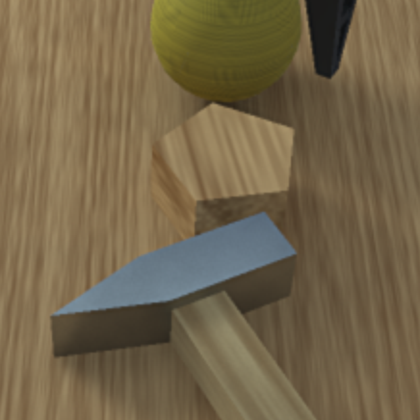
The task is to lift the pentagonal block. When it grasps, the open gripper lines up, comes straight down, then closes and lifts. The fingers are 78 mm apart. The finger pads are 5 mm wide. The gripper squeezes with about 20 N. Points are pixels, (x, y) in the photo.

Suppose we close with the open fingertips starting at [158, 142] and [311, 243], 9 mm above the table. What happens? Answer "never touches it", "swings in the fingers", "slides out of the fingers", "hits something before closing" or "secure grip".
secure grip
